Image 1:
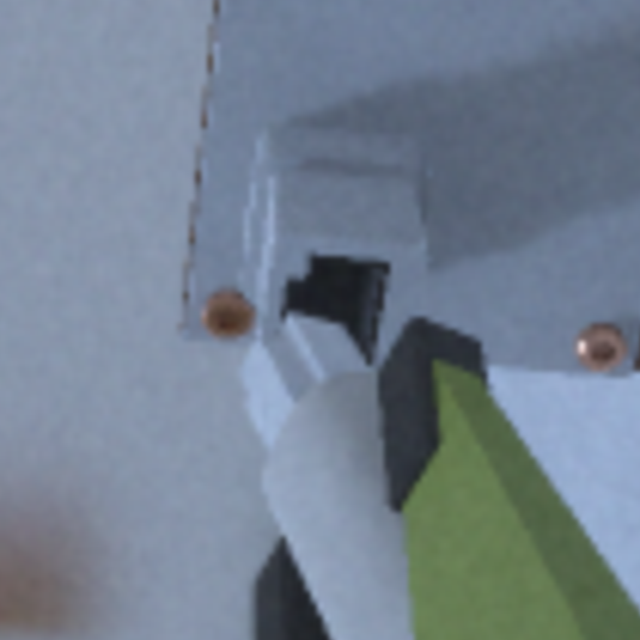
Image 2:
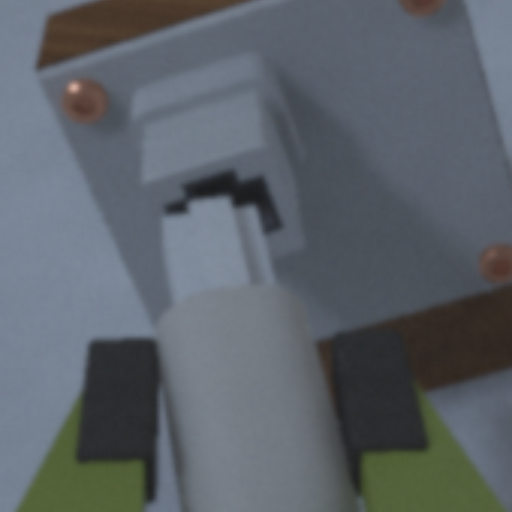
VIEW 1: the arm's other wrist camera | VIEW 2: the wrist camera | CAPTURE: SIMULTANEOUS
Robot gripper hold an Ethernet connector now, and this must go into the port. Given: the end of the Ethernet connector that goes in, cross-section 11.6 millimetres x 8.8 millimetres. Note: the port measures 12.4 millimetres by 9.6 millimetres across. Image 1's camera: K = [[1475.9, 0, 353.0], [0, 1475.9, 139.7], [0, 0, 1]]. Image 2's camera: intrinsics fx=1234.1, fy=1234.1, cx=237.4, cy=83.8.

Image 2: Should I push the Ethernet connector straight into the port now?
Not yet. Swing the Ethernet connector's tail end 7° left and 15° closer to the camera, pivoting on its leading end. Turn it 18° counterclockwise, as seen from its tail end. Shift the Ethernet connector 2.1 mm right and 5.3 mm farther from the camera. Then push it straight in.
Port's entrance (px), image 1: [341, 311]
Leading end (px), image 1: [292, 363]
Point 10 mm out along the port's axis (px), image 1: [345, 362]
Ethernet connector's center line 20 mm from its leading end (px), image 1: [355, 476]
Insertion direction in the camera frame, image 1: [-0.05, -0.44, 0.90]
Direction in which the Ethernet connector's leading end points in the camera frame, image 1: [-0.33, -0.41, 0.85]
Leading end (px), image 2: [208, 227]
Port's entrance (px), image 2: [224, 216]
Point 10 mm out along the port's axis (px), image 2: [226, 259]
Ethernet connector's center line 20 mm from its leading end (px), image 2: [237, 358]
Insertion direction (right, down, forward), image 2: [-0.04, -0.45, 0.89]
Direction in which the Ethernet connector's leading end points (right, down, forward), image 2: [-0.18, -0.65, 0.74]
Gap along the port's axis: 10.5 mm
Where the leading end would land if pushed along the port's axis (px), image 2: [207, 184]
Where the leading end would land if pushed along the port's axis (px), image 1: [291, 310]
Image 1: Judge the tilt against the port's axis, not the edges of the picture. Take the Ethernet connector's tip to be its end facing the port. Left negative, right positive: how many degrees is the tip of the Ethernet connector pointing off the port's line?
-16°
